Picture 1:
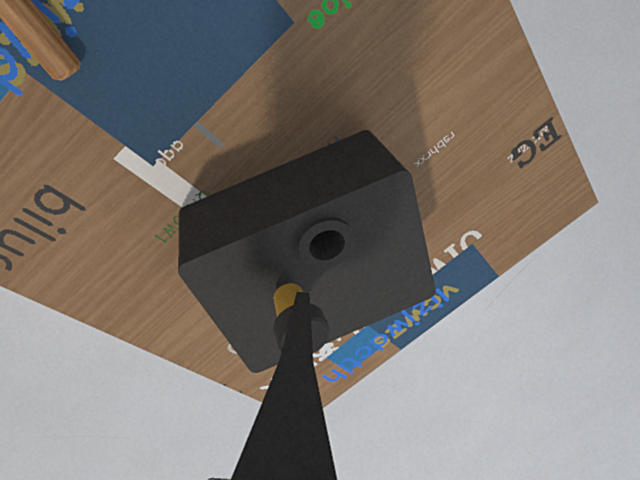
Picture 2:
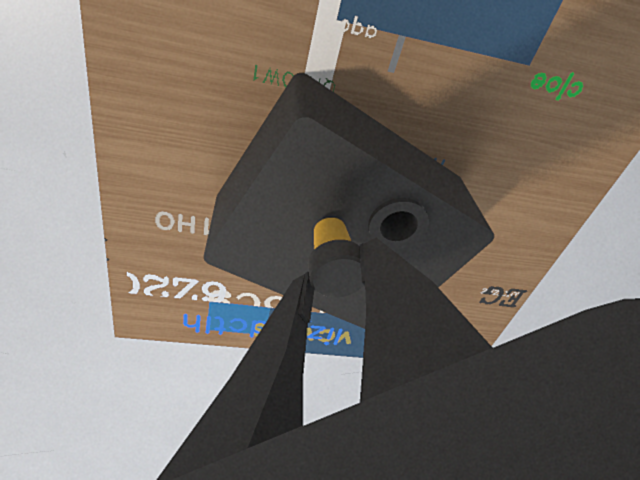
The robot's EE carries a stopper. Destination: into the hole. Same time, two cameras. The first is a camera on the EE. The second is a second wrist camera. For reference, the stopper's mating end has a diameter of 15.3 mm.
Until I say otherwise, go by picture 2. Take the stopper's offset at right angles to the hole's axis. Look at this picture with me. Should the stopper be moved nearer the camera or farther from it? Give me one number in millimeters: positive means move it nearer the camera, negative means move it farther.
-7.7 mm
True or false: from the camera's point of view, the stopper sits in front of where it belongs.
True
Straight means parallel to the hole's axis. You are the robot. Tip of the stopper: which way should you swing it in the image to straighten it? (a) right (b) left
a
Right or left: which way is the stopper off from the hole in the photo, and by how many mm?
Left, 27.7 mm
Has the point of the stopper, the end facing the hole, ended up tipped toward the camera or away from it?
Toward the camera
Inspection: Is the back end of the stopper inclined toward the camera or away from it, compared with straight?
The back end is inclined 2° away from the camera.
